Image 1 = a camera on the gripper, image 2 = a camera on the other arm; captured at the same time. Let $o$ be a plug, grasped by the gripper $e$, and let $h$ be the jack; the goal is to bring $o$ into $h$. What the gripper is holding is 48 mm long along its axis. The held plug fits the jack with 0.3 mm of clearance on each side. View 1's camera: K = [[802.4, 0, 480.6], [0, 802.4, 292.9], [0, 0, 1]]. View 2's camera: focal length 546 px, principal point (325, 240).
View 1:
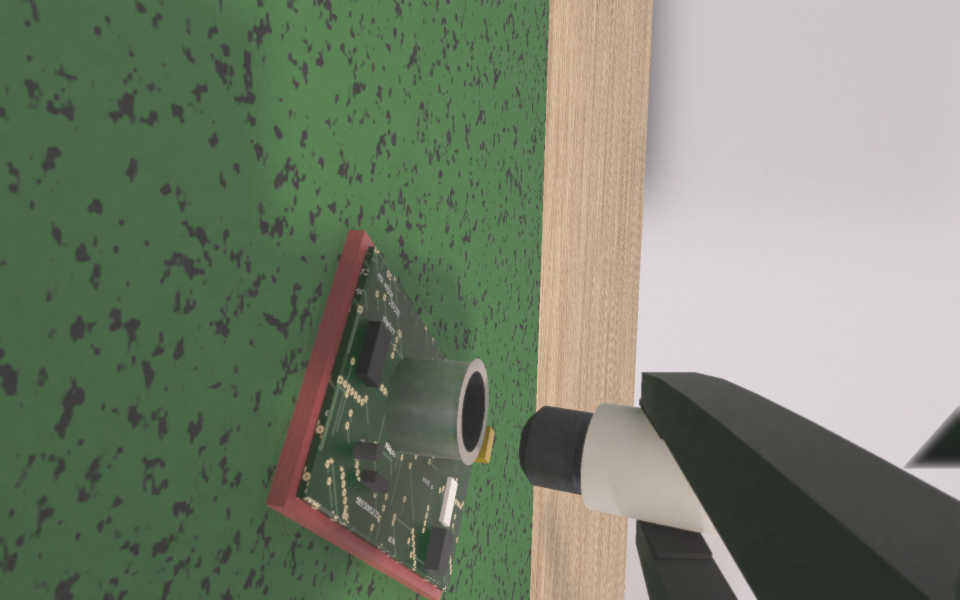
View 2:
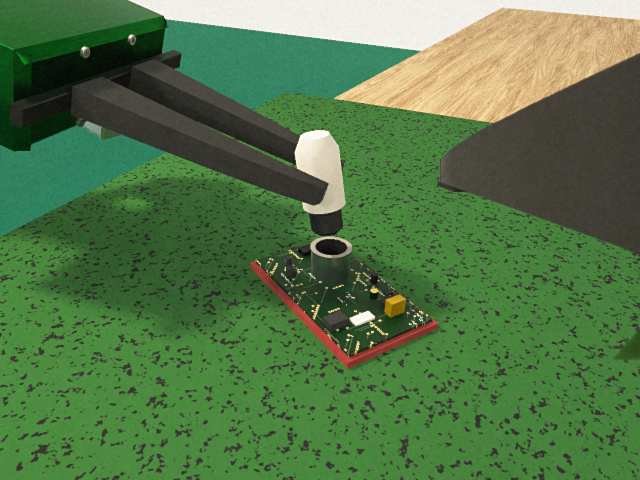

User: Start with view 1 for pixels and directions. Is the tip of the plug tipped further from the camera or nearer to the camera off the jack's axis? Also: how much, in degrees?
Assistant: Further, 9°

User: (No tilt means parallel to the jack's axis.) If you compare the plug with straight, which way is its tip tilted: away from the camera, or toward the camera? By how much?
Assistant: Away from the camera, 9 degrees

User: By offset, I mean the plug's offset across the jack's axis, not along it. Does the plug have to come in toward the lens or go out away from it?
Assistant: in

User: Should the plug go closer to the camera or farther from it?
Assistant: Closer

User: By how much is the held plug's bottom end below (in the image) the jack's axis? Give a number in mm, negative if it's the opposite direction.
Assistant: 5

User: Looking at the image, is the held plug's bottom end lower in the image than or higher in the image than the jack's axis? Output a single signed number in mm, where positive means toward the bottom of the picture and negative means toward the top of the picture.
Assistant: 5

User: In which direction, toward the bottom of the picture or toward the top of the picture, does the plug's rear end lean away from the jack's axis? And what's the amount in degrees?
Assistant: Down, 4°

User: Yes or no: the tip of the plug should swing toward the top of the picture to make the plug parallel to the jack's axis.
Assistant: No
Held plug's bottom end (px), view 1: (529, 443)
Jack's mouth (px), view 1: (473, 411)
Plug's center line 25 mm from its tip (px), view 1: (656, 465)
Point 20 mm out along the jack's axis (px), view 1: (572, 420)
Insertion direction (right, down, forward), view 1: [-0.96, -0.05, 0.28]
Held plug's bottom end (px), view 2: (327, 231)
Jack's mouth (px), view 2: (331, 246)
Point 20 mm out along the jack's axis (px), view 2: (332, 211)
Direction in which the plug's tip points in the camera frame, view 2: [0.12, 0.88, 0.46]
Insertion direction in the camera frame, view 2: [-0.03, 0.87, 0.50]
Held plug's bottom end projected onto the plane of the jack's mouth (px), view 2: (326, 251)
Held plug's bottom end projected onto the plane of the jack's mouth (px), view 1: (472, 437)

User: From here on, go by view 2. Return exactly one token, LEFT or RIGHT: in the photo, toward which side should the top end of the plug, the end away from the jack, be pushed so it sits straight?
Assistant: RIGHT

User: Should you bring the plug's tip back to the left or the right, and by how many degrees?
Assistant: The left, 9°

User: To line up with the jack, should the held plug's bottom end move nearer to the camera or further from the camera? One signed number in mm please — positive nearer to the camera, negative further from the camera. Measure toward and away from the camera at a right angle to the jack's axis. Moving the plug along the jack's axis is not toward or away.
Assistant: -5
